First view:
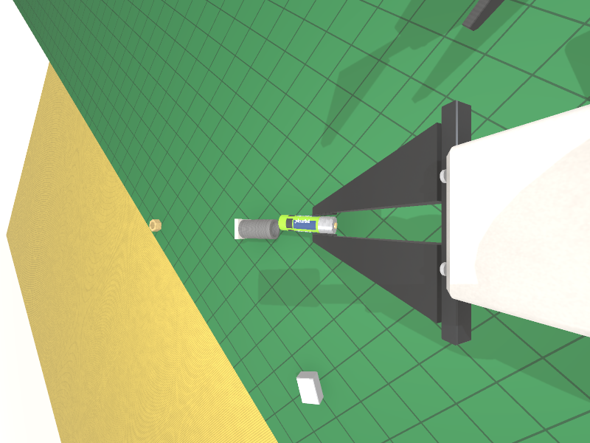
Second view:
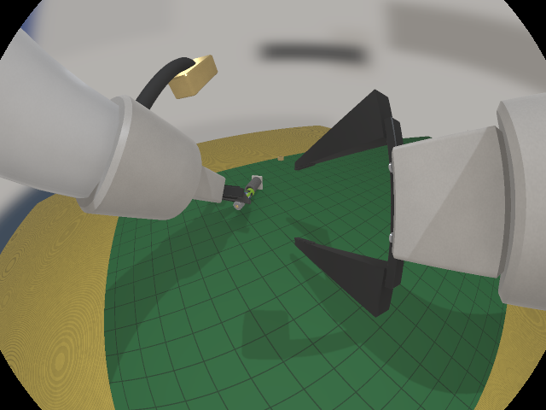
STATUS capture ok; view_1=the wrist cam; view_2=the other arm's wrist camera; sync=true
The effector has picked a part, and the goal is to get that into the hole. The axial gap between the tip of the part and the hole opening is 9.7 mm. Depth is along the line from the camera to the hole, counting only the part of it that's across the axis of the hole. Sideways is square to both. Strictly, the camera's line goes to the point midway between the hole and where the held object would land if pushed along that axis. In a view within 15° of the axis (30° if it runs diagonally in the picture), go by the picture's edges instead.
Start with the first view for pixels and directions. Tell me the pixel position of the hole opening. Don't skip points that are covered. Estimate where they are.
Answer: x=274, y=229
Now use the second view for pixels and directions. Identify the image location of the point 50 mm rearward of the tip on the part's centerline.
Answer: x=237, y=206
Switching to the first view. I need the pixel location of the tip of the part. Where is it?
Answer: x=282, y=222
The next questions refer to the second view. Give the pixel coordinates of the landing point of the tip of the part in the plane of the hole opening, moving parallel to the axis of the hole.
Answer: x=252, y=189
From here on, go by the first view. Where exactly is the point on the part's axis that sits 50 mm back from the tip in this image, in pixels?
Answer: x=334, y=225
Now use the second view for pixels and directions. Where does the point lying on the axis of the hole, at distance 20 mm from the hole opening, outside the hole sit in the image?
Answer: x=245, y=195
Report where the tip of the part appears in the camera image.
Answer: x=250, y=191
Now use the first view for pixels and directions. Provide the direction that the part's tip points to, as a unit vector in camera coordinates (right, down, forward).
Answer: [-0.86, -0.06, 0.50]
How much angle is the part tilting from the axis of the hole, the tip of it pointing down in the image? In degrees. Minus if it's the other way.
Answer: -3
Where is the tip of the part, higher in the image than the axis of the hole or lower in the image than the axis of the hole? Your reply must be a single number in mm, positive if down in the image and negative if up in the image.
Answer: -6.4
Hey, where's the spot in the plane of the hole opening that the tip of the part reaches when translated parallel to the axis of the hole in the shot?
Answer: x=273, y=222
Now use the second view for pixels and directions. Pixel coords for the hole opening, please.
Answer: x=249, y=190
